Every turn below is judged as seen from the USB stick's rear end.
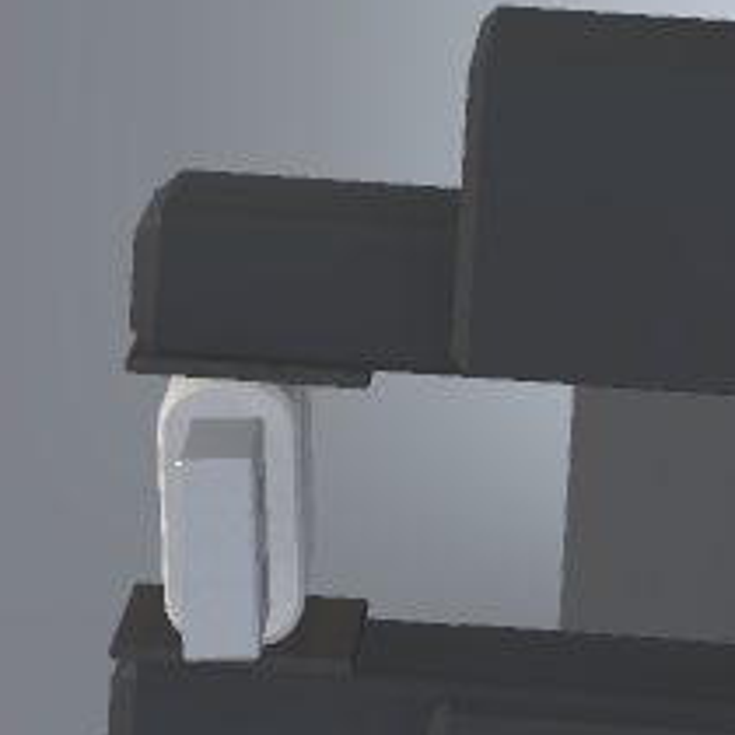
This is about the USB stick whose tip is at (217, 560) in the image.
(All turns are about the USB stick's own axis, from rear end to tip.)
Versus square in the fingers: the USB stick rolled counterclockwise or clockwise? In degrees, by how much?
Clockwise, 5°
